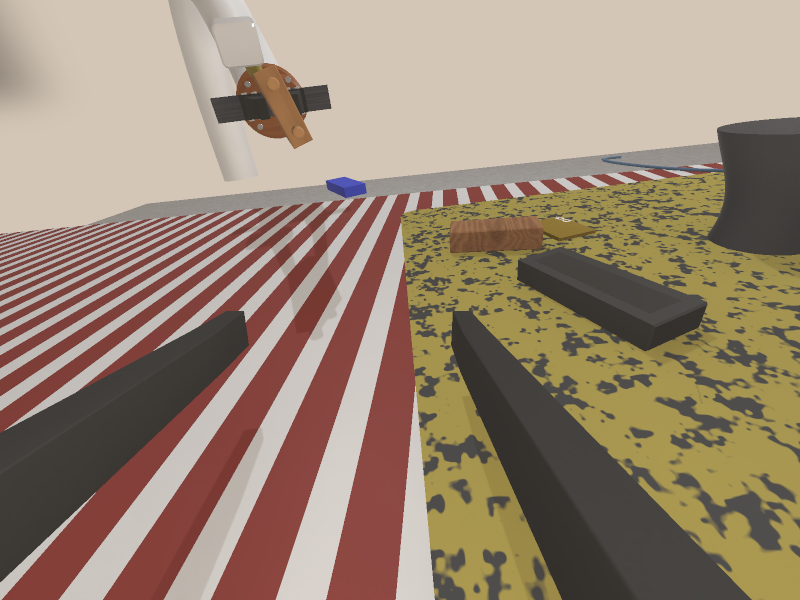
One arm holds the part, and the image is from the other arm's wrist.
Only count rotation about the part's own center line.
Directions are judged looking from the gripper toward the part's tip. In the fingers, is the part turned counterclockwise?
No
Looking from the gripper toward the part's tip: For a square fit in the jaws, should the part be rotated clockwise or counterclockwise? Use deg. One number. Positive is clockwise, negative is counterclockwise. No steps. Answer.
-16.3
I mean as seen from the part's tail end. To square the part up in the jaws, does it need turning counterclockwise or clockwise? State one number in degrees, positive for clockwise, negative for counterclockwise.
-16.3
